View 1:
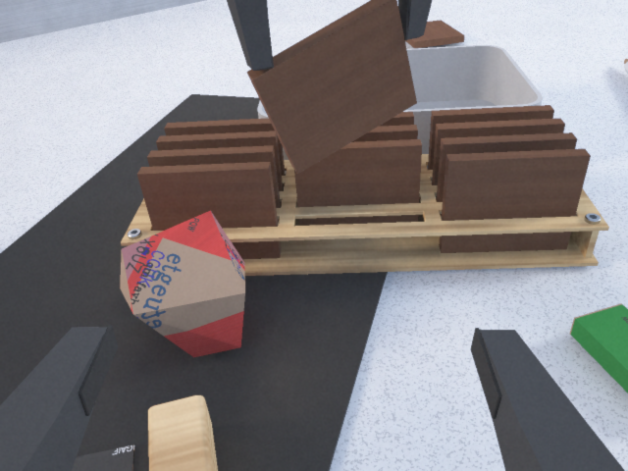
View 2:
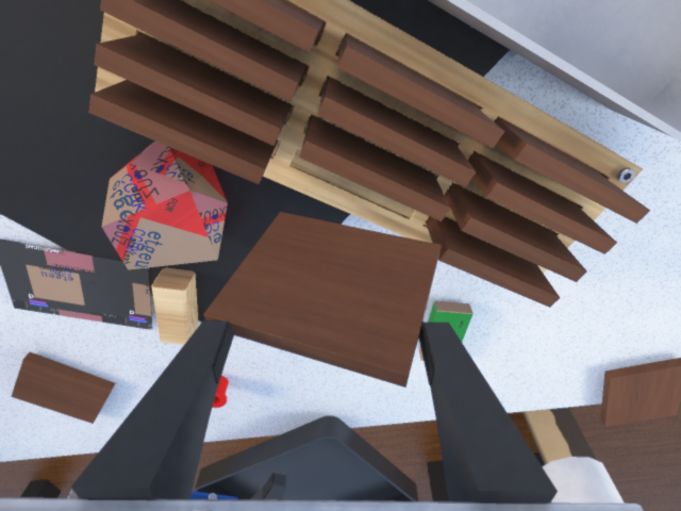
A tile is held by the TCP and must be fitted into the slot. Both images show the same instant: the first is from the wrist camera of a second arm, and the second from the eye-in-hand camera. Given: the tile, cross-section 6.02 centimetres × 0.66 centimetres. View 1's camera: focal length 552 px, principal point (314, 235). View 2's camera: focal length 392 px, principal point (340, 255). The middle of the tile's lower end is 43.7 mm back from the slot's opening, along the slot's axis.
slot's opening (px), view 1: (358, 218)
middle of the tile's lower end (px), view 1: (354, 134)
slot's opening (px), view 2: (356, 186)
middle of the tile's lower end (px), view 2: (356, 234)
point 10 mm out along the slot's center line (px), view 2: (356, 195)
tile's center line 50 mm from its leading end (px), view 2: (300, 346)
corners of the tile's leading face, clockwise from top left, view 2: (280, 211), (441, 244), (438, 258), (282, 225)
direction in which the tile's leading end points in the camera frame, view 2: [0.34, -0.66, 0.67]
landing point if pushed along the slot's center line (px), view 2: (353, 184)
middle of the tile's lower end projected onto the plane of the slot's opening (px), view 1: (356, 218)

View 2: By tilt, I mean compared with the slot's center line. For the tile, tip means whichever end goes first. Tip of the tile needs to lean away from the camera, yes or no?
Yes

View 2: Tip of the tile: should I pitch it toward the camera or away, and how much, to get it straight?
Away, 9°

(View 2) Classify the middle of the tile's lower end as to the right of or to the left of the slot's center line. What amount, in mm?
left, 0.9 mm

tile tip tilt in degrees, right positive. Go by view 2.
20

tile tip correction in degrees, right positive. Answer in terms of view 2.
-20

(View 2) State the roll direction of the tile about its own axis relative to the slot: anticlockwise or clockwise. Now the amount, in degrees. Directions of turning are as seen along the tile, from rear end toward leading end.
anticlockwise, 25 degrees

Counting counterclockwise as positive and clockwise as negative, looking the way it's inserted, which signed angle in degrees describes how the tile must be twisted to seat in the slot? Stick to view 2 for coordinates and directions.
-25°
